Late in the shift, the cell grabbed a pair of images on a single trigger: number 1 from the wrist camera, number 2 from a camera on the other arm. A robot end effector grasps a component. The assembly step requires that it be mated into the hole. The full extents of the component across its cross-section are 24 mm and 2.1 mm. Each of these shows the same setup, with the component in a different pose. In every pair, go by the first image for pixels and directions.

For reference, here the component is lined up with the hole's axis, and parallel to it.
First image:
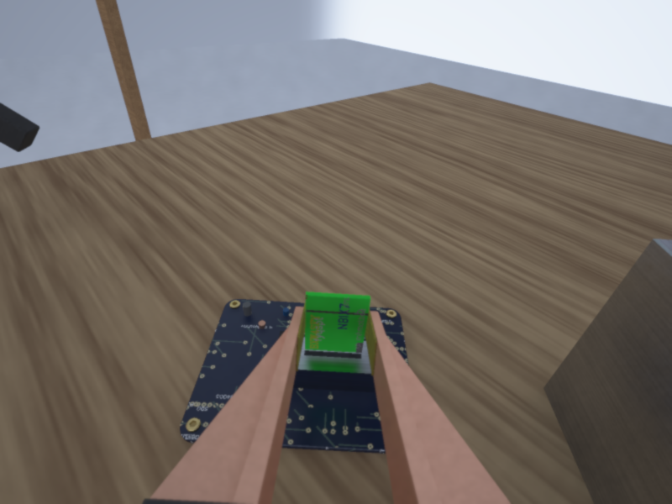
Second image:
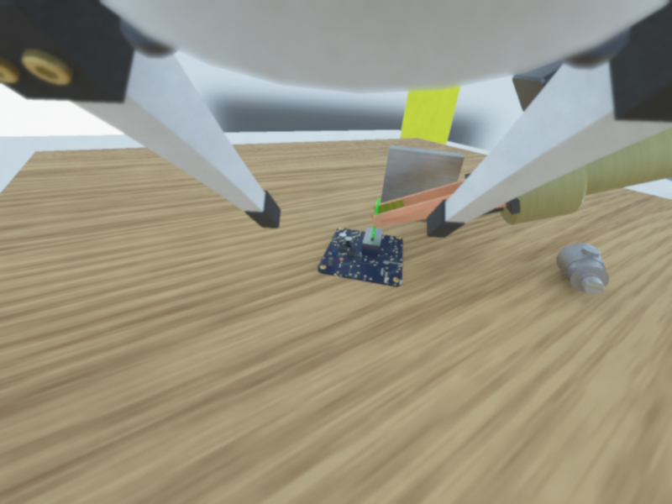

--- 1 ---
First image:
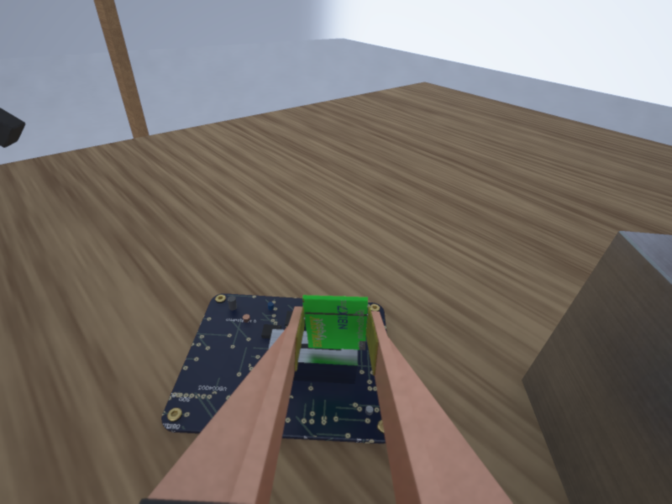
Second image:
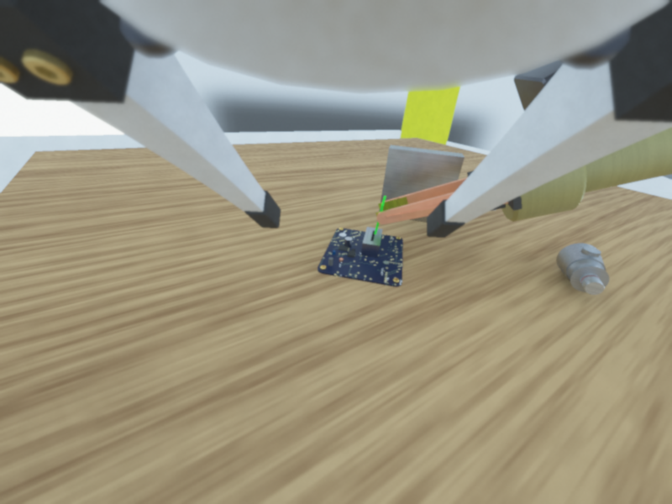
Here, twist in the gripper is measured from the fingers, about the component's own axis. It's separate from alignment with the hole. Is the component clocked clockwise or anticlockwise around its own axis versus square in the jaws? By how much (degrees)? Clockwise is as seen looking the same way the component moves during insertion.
1.8 degrees clockwise
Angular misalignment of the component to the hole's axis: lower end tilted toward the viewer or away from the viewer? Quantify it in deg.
4.7 degrees away
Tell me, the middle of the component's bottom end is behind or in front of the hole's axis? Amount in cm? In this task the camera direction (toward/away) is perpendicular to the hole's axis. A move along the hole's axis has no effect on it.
0.22 cm in front
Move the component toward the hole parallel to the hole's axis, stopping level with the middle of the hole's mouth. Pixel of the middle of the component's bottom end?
x=336, y=352

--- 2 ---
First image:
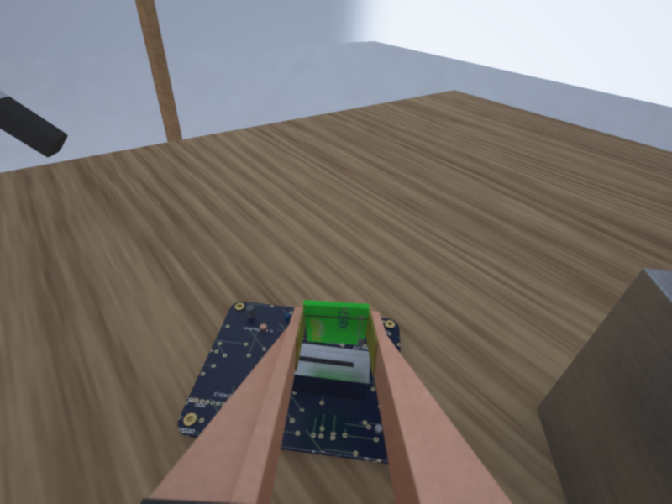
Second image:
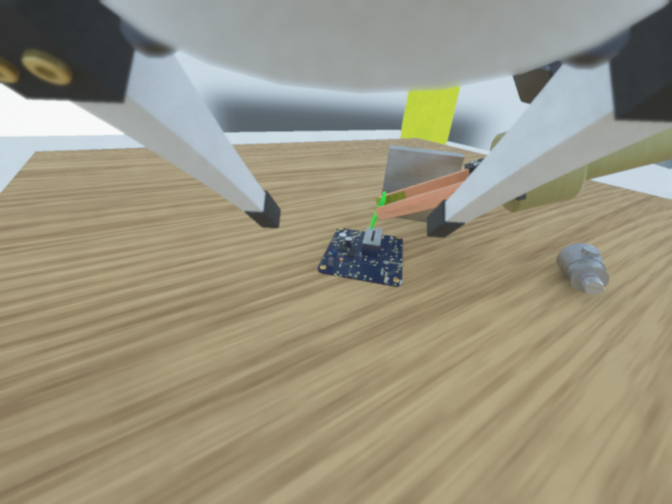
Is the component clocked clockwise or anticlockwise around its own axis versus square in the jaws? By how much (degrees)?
1.6 degrees clockwise
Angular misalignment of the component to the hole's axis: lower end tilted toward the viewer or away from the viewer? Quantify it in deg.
14.6 degrees away
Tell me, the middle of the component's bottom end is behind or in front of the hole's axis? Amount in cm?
0.30 cm behind
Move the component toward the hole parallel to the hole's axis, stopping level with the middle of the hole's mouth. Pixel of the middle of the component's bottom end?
x=334, y=356

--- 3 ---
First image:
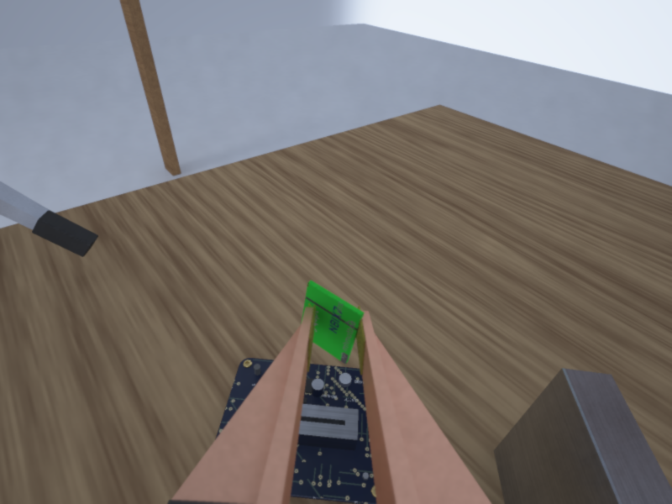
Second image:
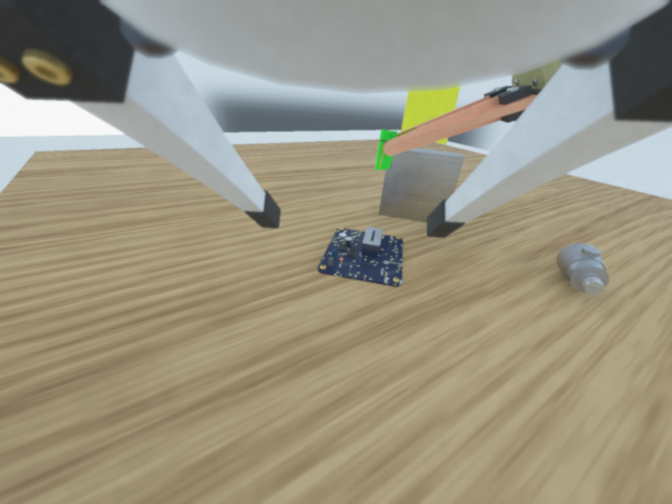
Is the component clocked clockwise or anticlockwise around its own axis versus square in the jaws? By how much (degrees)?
31.8 degrees clockwise
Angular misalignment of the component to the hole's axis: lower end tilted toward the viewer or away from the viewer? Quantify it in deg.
0.7 degrees away
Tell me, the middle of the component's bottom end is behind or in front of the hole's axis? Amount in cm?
0.01 cm behind
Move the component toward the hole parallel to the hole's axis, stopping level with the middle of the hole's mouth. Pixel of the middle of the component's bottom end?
x=319, y=420

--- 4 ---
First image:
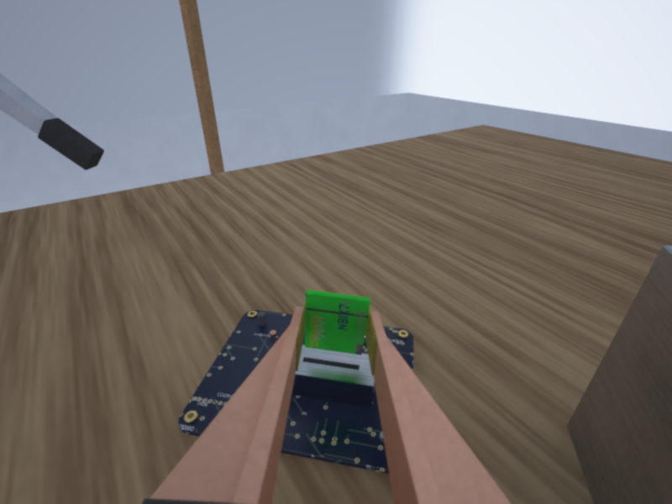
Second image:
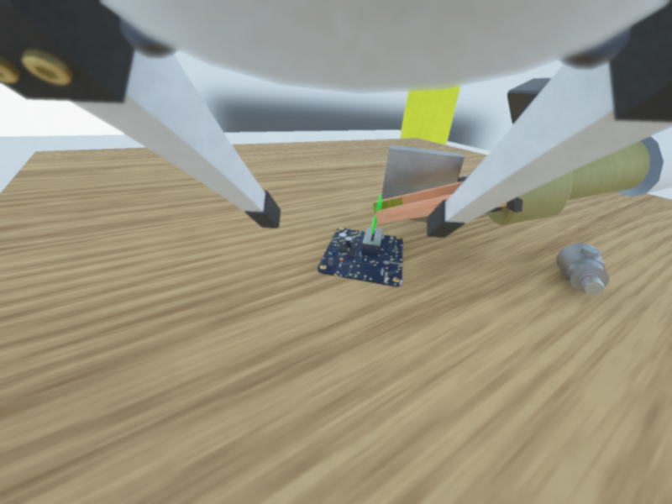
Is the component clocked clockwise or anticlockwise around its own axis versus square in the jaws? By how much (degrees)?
5.4 degrees clockwise
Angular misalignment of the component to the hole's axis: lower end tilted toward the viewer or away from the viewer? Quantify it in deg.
7.0 degrees away
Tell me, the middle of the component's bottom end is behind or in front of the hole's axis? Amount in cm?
0.14 cm behind
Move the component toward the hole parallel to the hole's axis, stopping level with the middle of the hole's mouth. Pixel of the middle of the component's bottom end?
x=333, y=360

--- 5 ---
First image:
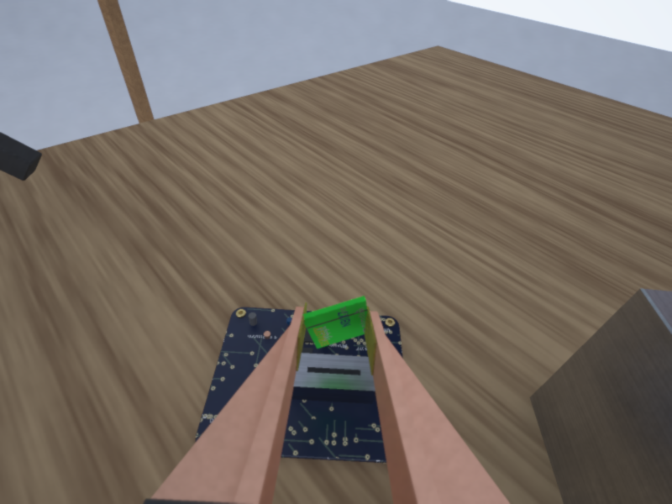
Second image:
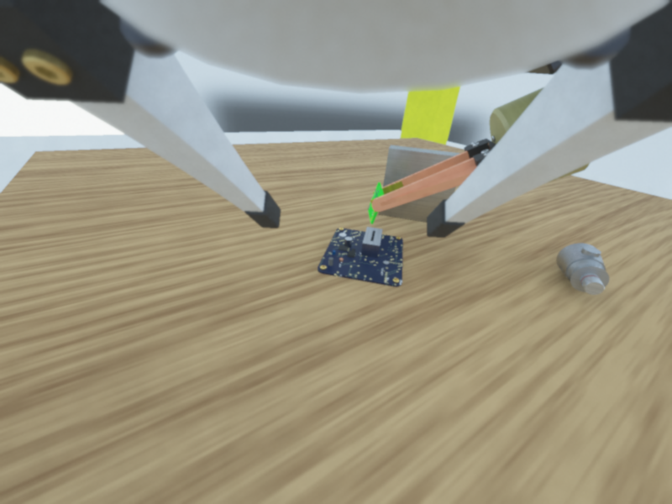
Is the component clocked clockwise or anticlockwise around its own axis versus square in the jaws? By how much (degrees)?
17.7 degrees anticlockwise
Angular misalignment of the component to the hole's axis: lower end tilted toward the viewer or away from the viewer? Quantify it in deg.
13.2 degrees away
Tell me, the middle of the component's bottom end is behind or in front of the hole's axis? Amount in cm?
0.59 cm behind
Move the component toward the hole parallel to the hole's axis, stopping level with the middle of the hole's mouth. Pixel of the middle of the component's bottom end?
x=340, y=360
